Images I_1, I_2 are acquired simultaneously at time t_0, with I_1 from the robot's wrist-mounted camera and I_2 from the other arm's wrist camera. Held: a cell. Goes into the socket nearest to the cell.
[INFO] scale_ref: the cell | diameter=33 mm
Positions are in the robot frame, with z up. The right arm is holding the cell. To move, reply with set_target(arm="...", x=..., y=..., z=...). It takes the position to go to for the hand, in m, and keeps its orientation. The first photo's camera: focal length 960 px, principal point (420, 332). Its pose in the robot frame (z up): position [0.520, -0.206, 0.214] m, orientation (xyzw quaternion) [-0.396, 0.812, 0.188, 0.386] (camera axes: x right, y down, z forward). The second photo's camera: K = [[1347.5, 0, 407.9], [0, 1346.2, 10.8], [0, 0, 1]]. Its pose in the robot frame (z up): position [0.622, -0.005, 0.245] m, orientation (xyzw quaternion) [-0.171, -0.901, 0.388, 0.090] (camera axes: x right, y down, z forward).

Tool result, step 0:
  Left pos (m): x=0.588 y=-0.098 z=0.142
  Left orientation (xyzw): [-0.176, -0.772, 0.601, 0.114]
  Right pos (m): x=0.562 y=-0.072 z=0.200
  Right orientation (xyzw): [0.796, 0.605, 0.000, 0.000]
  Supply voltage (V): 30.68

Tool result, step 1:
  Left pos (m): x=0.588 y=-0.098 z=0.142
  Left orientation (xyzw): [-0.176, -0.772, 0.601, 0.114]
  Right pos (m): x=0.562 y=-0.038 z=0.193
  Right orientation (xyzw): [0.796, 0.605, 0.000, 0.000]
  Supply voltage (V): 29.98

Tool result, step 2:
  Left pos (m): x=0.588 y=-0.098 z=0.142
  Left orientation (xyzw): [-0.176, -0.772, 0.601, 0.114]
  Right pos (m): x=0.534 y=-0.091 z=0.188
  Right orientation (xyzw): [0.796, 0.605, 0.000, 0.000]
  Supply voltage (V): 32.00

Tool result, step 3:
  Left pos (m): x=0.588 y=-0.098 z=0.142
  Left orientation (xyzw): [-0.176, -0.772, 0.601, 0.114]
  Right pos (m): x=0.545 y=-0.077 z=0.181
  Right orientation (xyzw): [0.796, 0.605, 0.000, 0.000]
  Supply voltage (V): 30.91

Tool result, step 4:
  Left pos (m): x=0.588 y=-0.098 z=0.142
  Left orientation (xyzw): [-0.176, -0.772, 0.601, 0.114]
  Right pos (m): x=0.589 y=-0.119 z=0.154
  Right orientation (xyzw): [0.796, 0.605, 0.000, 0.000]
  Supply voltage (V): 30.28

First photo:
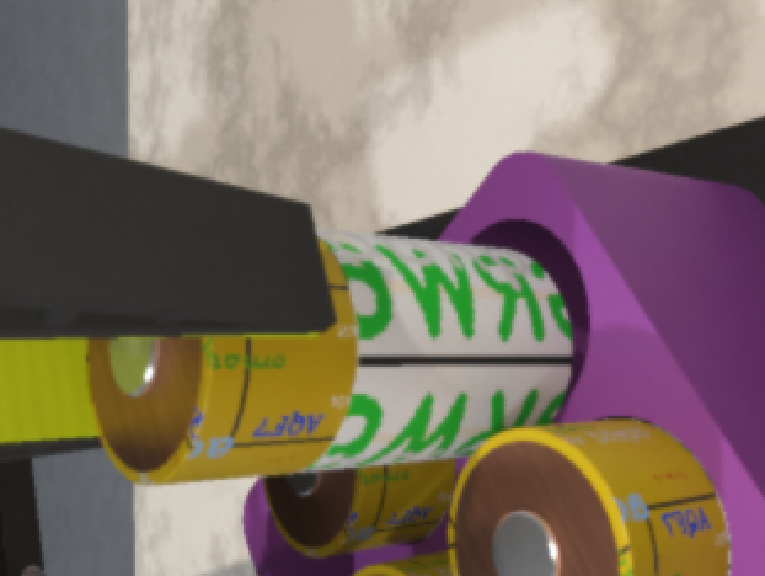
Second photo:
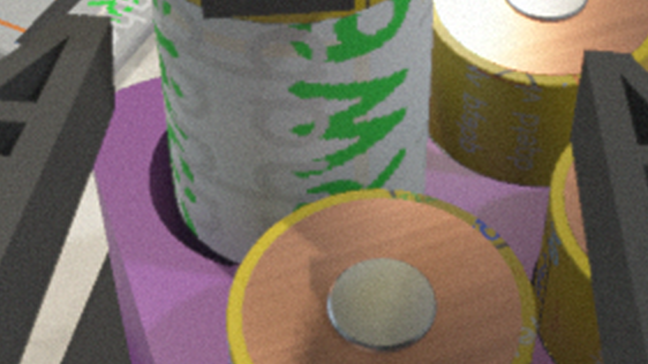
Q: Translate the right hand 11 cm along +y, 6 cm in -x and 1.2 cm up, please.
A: set_target(arm="right", x=0.529, y=-0.009, z=0.166)
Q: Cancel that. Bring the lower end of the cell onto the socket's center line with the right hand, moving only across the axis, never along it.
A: set_target(arm="right", x=0.591, y=-0.123, z=0.154)
